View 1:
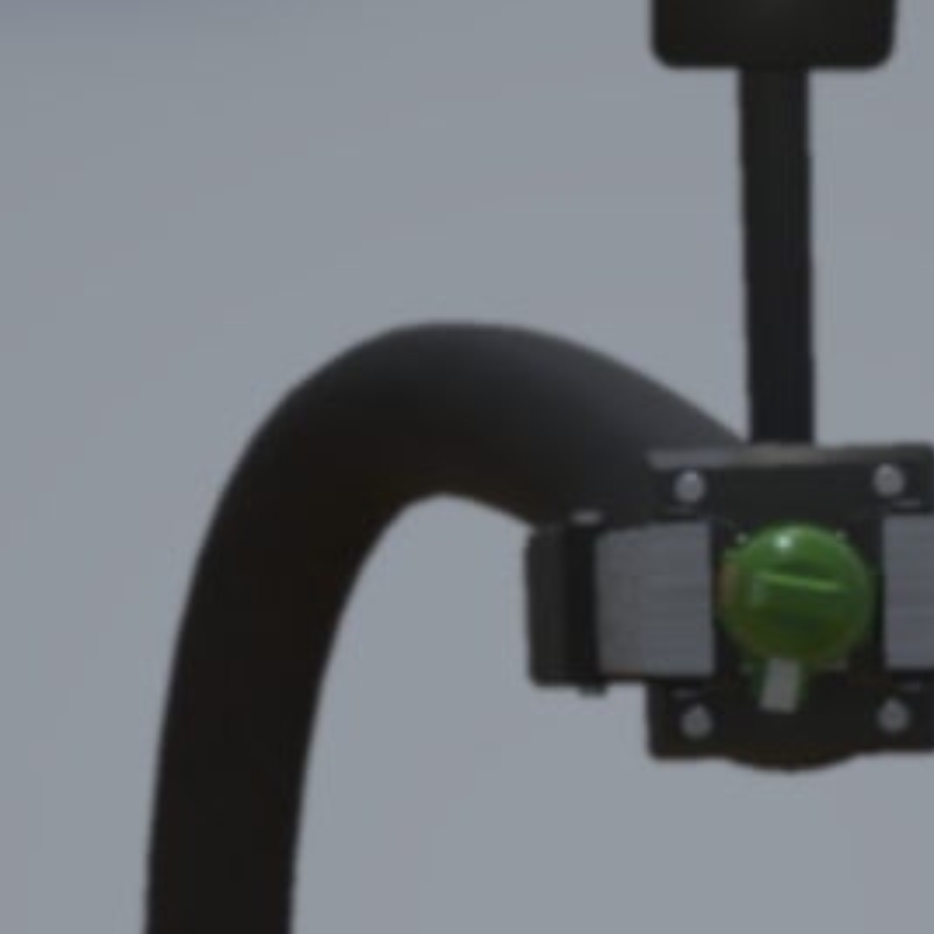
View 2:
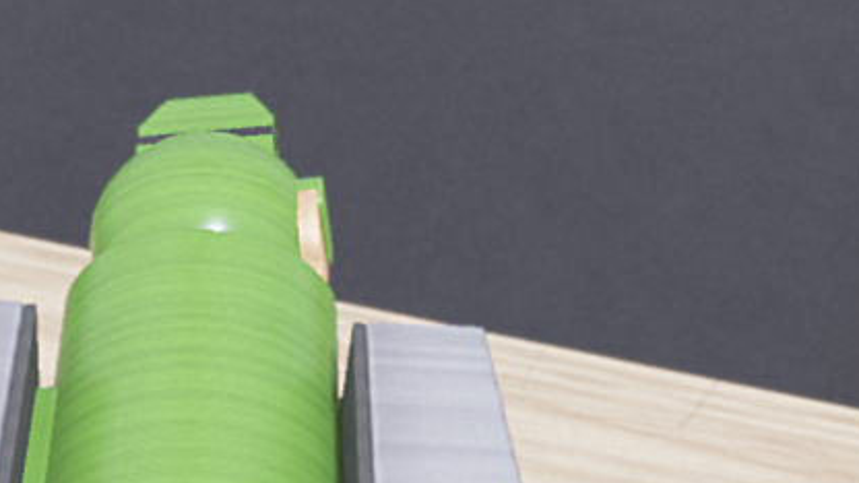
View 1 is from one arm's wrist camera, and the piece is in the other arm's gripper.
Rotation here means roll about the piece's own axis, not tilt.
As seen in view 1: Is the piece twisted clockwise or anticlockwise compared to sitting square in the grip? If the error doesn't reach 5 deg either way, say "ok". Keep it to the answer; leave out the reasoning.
Clockwise
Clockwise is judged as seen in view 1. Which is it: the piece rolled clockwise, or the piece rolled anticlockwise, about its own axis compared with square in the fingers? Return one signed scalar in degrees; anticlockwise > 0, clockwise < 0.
-10.8
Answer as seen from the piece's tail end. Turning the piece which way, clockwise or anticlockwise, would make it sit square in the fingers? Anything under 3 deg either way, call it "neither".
Clockwise
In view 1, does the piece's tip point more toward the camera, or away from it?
Toward
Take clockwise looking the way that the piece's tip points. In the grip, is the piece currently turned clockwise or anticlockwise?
Anticlockwise
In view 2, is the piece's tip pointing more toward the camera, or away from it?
Away
